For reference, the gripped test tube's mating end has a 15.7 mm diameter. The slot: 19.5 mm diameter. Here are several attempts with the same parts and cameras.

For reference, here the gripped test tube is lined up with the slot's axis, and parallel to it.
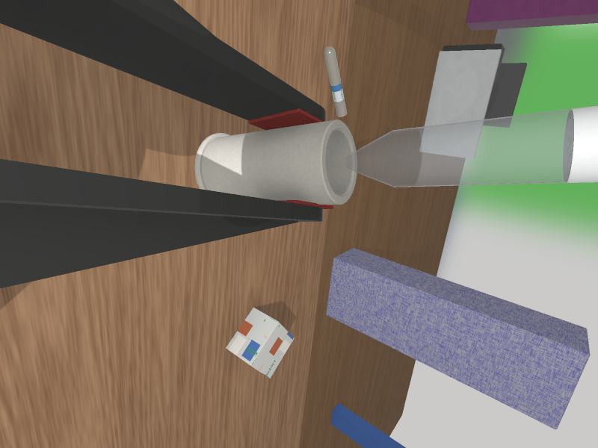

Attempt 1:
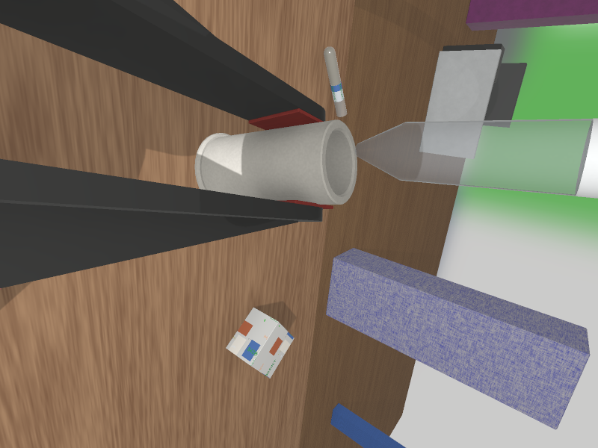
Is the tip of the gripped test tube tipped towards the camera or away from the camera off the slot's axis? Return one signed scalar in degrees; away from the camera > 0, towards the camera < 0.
6

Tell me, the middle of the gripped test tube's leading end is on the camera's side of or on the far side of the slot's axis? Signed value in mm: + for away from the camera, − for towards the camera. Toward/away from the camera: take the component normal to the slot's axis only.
1.5

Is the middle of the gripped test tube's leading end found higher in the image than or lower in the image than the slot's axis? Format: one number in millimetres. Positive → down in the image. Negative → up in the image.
-3.4

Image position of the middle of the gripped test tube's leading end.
(358, 150)

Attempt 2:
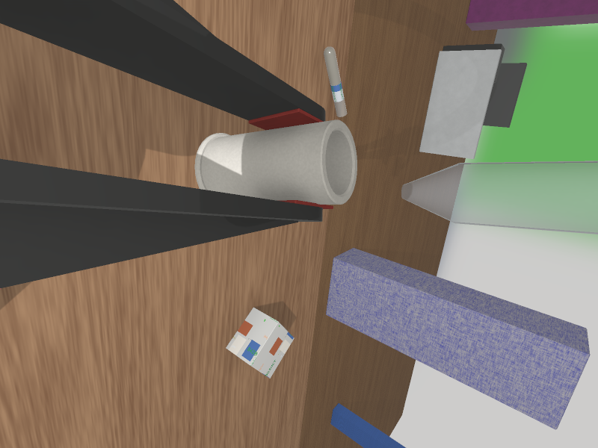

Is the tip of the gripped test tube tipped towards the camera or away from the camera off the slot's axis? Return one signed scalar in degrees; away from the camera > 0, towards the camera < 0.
1

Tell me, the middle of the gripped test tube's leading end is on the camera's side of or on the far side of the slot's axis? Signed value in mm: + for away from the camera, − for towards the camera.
1.5

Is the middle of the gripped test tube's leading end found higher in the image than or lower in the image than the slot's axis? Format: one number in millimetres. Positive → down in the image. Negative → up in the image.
9.2

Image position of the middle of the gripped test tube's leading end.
(403, 191)
